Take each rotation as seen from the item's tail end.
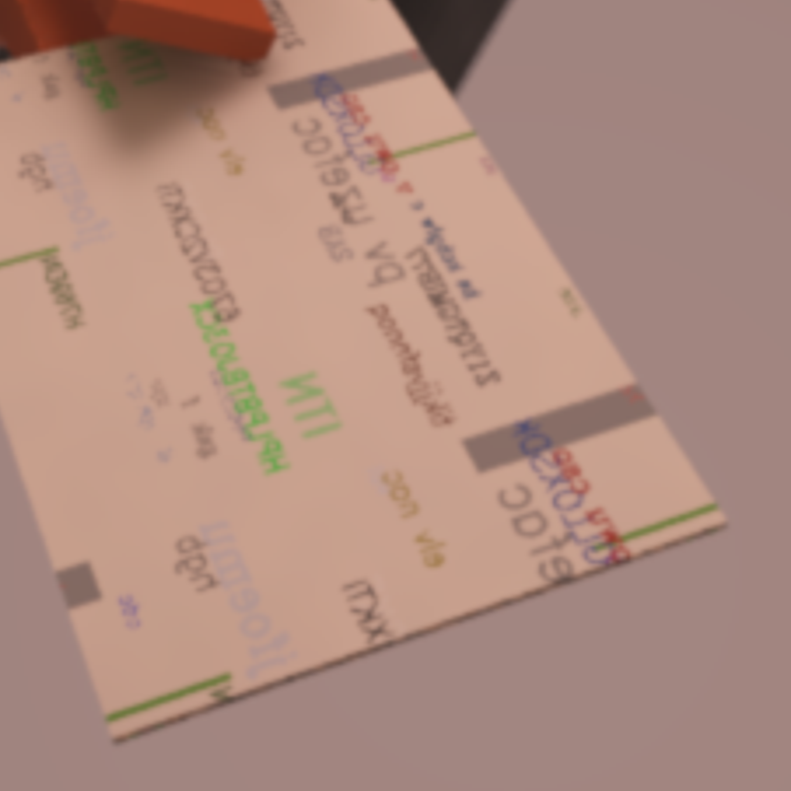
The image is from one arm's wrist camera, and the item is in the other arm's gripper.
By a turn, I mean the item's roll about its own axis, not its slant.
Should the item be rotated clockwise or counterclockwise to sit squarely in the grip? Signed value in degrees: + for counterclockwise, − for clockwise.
30.3

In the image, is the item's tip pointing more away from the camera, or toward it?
Toward

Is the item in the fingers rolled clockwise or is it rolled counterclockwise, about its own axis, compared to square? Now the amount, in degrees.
Clockwise, 30.3 degrees
